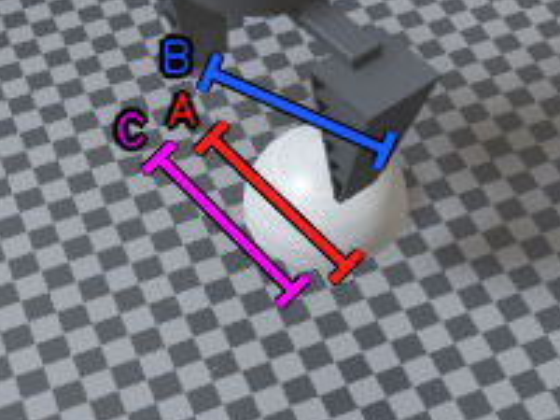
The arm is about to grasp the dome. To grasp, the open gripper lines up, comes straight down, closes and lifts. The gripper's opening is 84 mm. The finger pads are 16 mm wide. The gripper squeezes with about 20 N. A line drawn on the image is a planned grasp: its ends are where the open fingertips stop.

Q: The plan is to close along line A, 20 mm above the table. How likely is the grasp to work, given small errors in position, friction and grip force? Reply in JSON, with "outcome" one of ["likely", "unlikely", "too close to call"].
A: {"outcome": "unlikely"}
